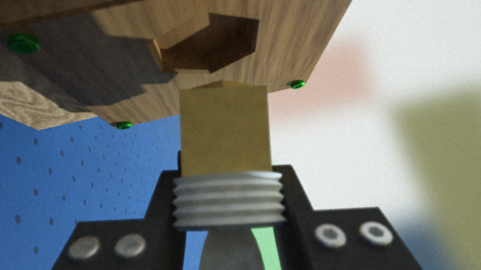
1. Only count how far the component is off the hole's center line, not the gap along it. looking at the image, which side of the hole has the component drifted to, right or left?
right
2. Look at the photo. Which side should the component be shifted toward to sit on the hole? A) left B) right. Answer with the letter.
A
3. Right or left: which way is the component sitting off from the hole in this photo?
right
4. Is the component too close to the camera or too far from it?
Too far
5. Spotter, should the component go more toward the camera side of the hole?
Yes
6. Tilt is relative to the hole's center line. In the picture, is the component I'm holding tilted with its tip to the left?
No
